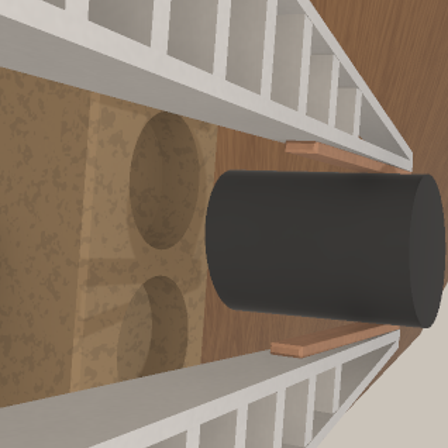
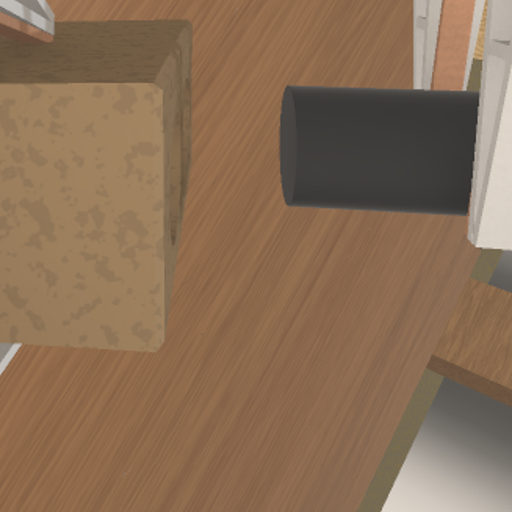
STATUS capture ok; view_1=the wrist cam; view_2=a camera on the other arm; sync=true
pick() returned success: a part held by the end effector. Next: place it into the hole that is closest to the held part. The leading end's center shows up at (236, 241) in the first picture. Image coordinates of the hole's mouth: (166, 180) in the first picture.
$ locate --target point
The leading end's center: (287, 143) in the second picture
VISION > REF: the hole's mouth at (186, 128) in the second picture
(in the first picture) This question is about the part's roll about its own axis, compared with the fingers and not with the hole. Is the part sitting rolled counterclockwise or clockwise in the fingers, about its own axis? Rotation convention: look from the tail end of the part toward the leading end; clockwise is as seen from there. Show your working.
Across its leading end, its midline runs from (230, 170) to (243, 308)
Square in the fingers, that would run from (240, 170) to (233, 311)
So it's rolled about 14° counterclockwise
Answer: Counterclockwise

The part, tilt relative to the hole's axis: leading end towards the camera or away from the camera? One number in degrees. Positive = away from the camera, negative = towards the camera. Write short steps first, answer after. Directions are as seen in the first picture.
If it were straight, the part would be seen about 52° from end-on
It's seen about 55° from end-on
Its tail end leans 55 - 52 = 3° away from the camera, so its leading end points towards the camera
Answer: -3

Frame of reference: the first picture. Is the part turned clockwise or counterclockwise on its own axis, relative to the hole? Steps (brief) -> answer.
Across its leading end, its midline runs from (230, 170) to (243, 308)
Matched to the hole, that would run from (240, 170) to (233, 311)
So it's rolled about 14° counterclockwise
Answer: Counterclockwise

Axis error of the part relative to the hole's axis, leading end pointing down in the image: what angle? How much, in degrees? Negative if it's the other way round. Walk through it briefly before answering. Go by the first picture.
Leading end at (236, 241)
30 mm back along its center line: (380, 249)
If it were straight, that would be at (377, 253)
The difference has a component of 3.8 px up in the image
At about 5.63 px/mm, that's 3.8 / 5.63 = 0.7 mm
Its tail end leans asin(0.7 / 30) = 1° that way, so its leading end points down in the image
Answer: 1
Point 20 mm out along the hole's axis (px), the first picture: (250, 185)
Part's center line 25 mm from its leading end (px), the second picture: (441, 150)
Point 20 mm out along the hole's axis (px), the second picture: (295, 128)
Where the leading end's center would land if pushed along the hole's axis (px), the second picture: (183, 142)
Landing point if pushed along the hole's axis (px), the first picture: (163, 234)

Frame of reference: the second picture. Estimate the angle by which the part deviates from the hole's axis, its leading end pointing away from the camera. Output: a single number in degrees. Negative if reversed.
-2
